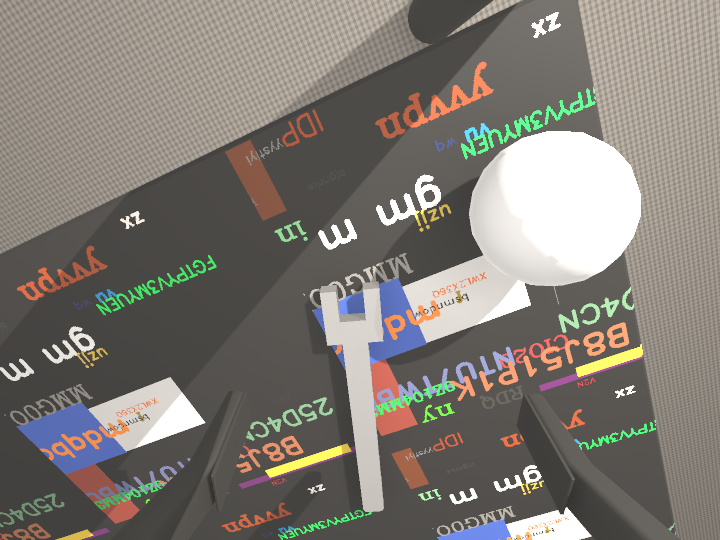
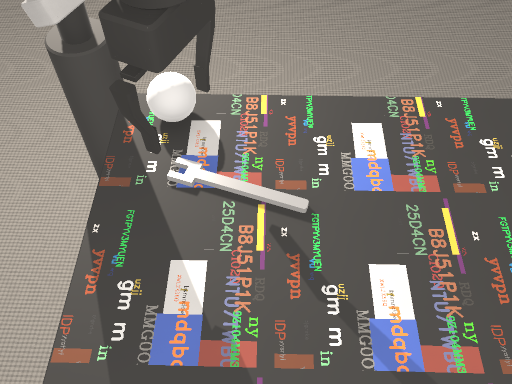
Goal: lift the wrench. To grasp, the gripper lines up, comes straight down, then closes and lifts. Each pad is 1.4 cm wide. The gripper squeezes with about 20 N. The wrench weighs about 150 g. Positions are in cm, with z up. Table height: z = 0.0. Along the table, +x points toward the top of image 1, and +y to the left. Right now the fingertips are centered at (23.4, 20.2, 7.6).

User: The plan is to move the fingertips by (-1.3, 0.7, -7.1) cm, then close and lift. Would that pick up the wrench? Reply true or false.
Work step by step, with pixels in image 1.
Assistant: Open fingertips: (273, 329) and (450, 331)
Their height above the table: 0.5 cm
Way in: clear.
The fingers overlap it by 0.3 cm from their tips.
Width at the pads: 2.9 cm
Once gripped, the pads press on it head-on.
Weight: about 150 g
Center of mass: (362, 401), 4.7 cm horizontally from the middle of where it's gripped
The pads can hold that.
Answer: true

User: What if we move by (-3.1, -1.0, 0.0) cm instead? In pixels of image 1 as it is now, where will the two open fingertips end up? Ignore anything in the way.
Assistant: (286, 472) and (534, 474)

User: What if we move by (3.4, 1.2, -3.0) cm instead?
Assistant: (228, 279) and (471, 282)

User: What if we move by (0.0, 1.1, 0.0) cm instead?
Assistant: (215, 407) and (486, 410)

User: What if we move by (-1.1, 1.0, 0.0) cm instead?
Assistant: (225, 431) and (487, 433)

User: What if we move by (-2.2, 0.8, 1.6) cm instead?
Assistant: (219, 494) and (502, 497)

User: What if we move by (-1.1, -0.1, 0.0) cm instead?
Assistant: (254, 431) and (516, 434)
